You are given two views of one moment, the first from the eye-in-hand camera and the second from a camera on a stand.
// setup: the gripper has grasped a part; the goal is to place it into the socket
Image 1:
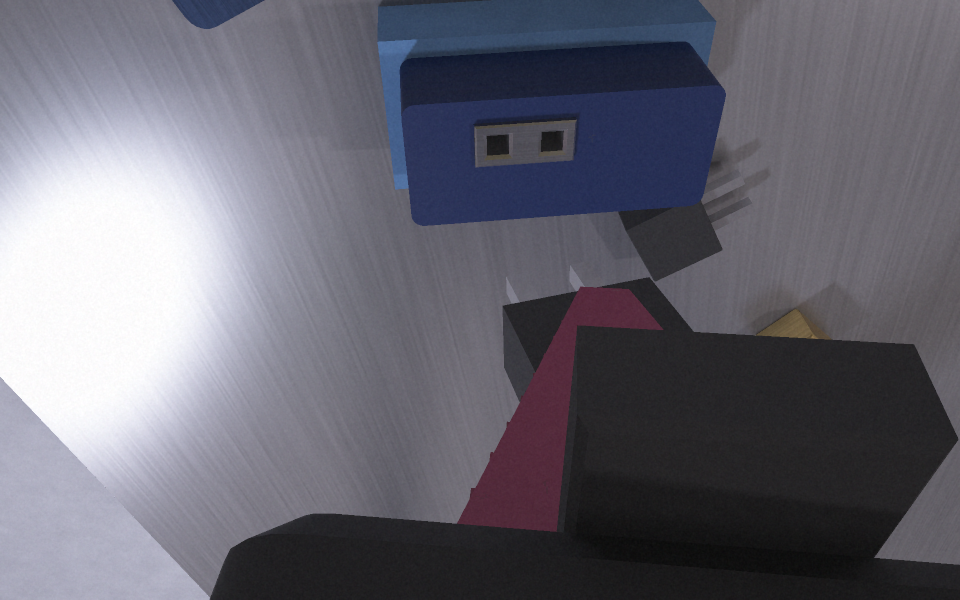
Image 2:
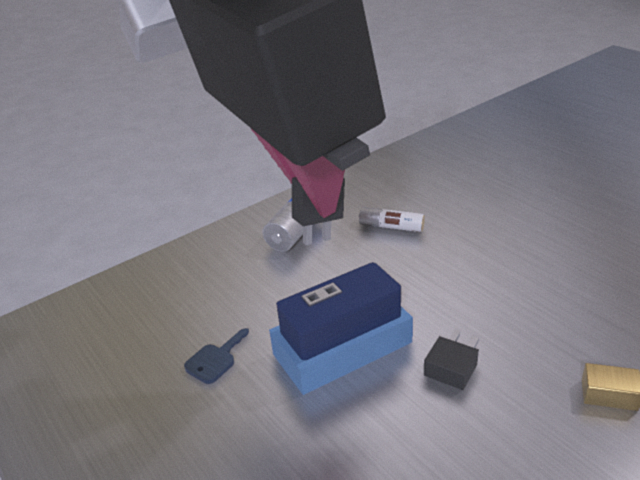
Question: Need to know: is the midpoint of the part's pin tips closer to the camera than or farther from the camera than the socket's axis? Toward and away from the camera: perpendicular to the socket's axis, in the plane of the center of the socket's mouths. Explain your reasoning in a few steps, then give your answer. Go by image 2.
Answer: Image 2: tip at (317, 241), socket at (321, 293)
Image 1: tip at (547, 277), socket at (525, 144)
Let g be the gap along the axis, d the offset away from image 2's camera, and s the offset to the right in image 2
s ≈ -0.1 mm
In image 2 it looks 28.8 mm out along the axis: 0.77 g + 0.64 d = 28.8
In image 1 it looks 23.6 mm out along the axis: 0.53 g - 0.64 d + 0.56 s = 23.6
Solving: g = 40.4 mm, d = -3.5 mm
Answer: Closer

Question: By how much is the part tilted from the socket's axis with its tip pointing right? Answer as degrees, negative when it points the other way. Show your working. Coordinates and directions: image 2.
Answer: Tip at (317, 241)
10 mm back along its center line: (317, 224)
If it were straight, that would be at (315, 226)
The difference has a component of 1.8 px right
At about 1.84 px/mm, that's 1.8 / 1.84 = 1.0 mm
Its tail end leans asin(1.0 / 10) = 6° that way, so its tip points left
Answer: -6

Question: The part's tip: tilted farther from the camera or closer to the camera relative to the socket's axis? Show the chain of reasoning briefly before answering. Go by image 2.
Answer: If it were straight, the part would be seen about 55° from end-on
It's seen about 65° from end-on
Its tail end leans 65 - 55 = 10° farther from the camera, so its tip points closer to the camera
Answer: Closer
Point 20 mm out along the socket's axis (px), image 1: (540, 197)
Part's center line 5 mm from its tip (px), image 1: (557, 292)
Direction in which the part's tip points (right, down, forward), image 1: [-0.26, -0.57, 0.78]
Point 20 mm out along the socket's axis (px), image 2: (319, 266)
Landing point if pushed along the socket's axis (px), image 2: (321, 297)
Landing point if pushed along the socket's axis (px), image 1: (517, 158)

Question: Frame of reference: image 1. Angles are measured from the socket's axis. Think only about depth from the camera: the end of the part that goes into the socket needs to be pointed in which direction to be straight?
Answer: Toward the camera

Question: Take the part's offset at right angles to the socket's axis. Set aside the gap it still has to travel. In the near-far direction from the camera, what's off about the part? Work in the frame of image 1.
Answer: It's too far from the camera.

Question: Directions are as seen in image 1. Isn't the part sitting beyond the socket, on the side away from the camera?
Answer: Yes
